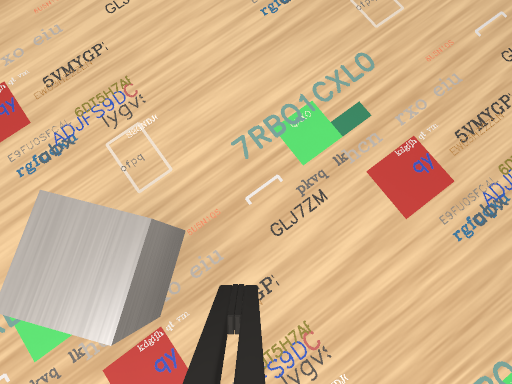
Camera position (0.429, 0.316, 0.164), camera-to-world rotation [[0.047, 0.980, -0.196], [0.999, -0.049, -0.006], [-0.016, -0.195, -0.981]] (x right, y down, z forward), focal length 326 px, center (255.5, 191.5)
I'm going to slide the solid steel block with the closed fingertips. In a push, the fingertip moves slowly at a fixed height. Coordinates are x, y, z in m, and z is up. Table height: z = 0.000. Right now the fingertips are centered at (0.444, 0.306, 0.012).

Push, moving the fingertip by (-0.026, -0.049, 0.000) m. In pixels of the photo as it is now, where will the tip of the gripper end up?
(131, 238)

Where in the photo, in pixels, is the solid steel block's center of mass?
(109, 262)

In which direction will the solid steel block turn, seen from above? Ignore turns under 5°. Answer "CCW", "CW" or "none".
CCW

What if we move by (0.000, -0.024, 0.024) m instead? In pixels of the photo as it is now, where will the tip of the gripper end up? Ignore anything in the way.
(170, 301)

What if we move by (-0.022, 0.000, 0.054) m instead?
(223, 233)
